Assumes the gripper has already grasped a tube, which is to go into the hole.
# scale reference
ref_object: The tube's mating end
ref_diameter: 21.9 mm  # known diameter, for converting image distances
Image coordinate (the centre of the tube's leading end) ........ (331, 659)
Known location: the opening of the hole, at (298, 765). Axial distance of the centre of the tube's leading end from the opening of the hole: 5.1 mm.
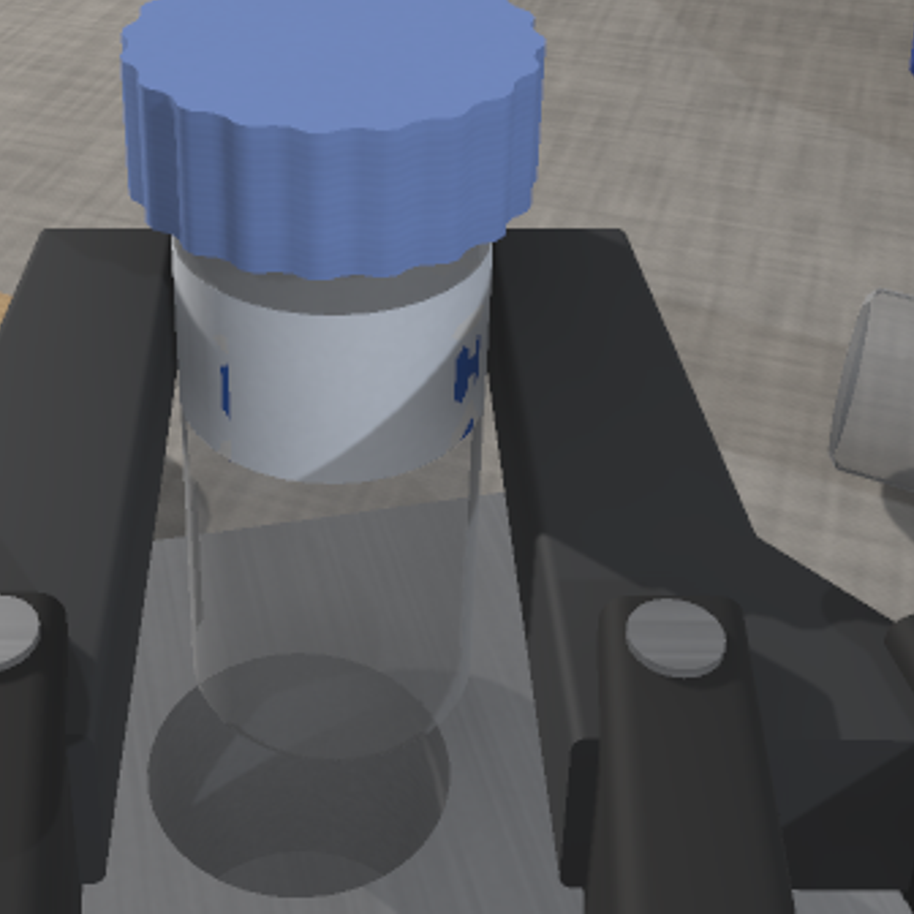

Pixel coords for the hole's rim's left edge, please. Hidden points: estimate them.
(148, 766)
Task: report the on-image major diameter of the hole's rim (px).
302 px
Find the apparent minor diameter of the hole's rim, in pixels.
243 px
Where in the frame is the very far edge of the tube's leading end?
(330, 572)
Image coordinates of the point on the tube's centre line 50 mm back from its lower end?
(331, 92)
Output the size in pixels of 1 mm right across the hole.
12.9
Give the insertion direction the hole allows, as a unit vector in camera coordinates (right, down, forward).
[0.01, 0.90, 0.44]
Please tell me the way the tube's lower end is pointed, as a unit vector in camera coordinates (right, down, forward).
[0.01, 0.90, 0.44]
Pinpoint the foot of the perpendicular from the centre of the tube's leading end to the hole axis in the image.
(298, 717)
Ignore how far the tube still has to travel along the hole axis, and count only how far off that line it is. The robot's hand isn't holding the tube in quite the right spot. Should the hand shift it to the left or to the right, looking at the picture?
It should shift it to the left.
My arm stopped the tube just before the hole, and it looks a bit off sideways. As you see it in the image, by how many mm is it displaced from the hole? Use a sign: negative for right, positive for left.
-2.6 mm
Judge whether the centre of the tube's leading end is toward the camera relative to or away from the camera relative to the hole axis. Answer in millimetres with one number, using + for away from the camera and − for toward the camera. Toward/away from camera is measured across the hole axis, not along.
6.0
